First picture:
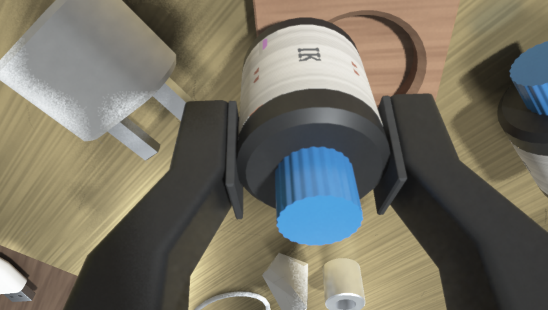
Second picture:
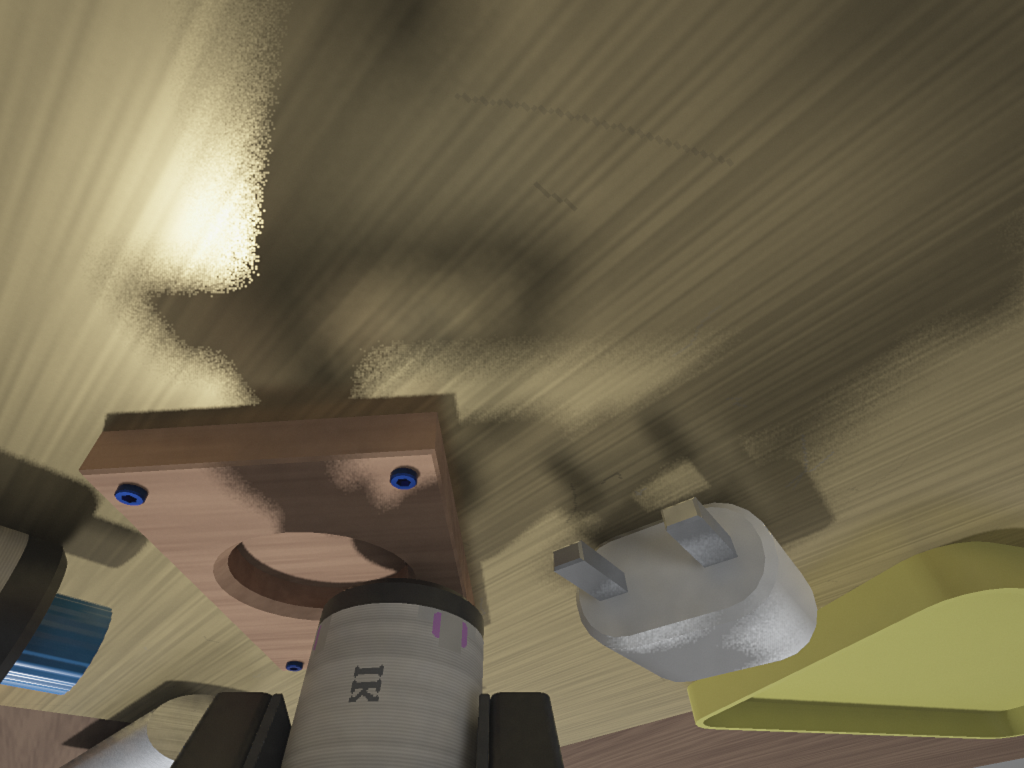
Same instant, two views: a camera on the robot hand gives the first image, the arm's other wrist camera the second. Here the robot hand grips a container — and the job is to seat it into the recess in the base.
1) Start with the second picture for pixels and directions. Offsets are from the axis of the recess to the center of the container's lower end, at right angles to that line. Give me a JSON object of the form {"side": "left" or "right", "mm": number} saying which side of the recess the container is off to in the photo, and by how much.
{"side": "right", "mm": 18}
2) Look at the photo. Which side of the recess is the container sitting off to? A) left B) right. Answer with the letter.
B
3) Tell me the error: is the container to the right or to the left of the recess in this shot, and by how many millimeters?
To the right, 18 millimeters
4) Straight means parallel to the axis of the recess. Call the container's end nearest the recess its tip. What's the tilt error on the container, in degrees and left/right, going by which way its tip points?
3° right
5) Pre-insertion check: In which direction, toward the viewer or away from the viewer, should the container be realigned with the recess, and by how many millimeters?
Toward the viewer, 1 mm
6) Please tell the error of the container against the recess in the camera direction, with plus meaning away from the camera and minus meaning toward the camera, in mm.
+1 mm
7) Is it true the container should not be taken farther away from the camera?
Yes
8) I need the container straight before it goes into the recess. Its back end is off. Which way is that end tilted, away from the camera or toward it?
Toward the camera.
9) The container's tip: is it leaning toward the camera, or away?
away
